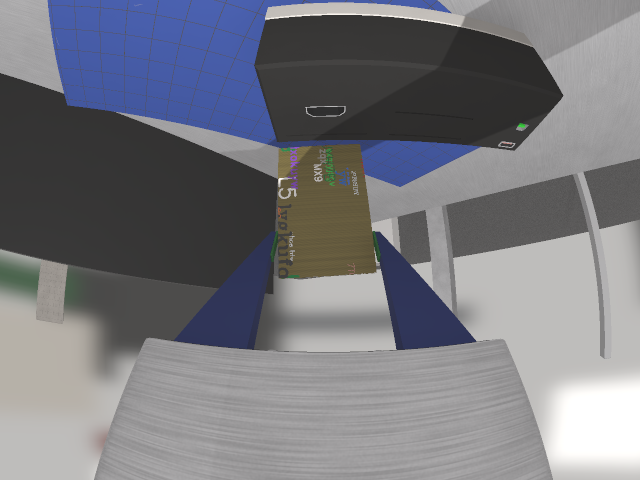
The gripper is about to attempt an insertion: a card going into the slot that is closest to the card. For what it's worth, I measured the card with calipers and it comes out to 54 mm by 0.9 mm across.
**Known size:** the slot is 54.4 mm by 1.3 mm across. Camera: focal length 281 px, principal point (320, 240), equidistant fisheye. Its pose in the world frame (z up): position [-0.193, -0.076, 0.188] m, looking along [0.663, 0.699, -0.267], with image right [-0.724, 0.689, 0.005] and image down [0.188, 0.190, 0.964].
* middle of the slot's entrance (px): (326, 134)
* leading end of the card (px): (319, 145)
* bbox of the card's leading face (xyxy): [280, 143, 357, 148]
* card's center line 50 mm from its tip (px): (324, 215)
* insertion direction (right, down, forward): [0.00, -0.96, 0.27]
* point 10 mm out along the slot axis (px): (326, 146)
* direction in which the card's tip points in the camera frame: [-0.06, -0.95, 0.30]
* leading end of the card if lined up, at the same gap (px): (326, 145)
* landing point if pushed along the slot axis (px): (319, 134)
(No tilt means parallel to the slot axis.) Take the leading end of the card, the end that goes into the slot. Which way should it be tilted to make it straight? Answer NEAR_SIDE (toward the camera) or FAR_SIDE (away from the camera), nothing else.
NEAR_SIDE
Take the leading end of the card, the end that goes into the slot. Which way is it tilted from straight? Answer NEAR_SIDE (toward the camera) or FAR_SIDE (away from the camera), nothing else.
FAR_SIDE
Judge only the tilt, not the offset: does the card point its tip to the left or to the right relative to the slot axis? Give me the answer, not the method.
left
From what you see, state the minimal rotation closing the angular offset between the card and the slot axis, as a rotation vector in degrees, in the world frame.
[1, 3, 0]
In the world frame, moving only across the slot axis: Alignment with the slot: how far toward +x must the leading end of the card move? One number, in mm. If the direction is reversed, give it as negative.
-3.7
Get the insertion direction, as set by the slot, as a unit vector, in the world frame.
[0.00, 0.00, -1.00]
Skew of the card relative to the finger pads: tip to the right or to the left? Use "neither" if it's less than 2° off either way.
left
